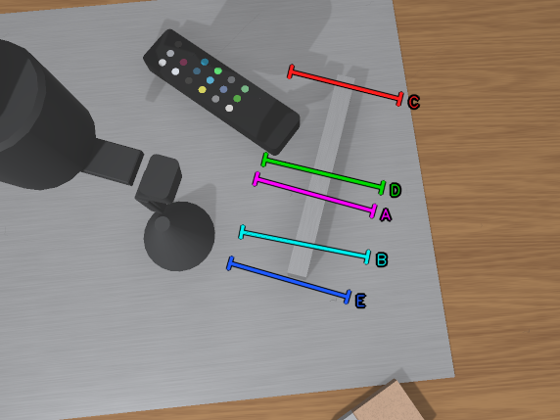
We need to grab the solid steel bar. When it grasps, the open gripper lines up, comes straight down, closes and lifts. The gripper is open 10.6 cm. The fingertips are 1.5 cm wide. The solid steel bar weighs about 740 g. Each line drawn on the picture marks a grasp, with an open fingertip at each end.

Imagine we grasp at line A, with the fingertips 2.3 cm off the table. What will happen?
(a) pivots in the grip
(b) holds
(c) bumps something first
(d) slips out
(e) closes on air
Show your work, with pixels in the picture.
Open fingertips: (256, 178) and (373, 211)
Way in: clear.
The fingers overlap it by 0.8 cm from their tips.
Width at the pads: 1.6 cm
Once gripped, the pads press on it head-on.
Weight: about 740 g
Center of mass: (321, 176), 2.1 cm horizontally from the middle of where it's gripped
The pads can hold that.
Answer: b
